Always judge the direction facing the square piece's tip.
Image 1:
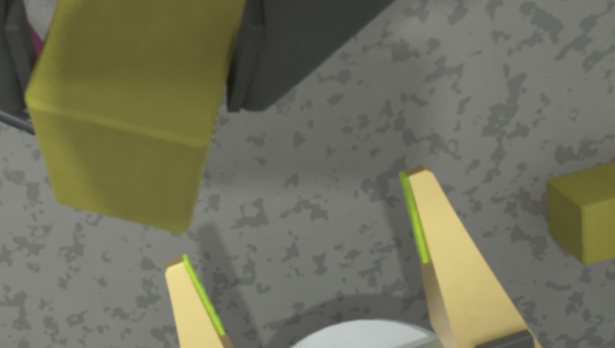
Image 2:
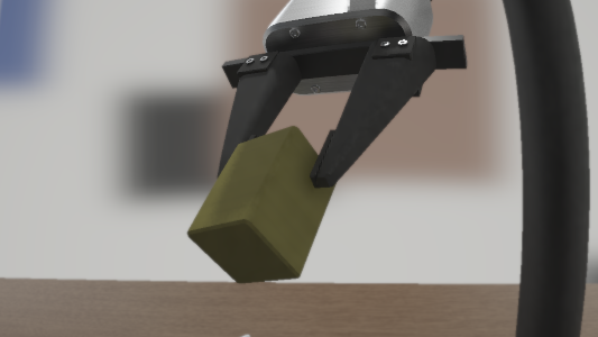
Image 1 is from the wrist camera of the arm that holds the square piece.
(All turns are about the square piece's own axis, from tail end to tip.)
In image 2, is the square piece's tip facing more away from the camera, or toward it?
Toward

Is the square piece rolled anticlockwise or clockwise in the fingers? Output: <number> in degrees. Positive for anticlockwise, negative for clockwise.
14.6

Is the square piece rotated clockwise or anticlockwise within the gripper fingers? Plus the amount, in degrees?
Anticlockwise, 14.6°

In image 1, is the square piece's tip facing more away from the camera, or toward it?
Away
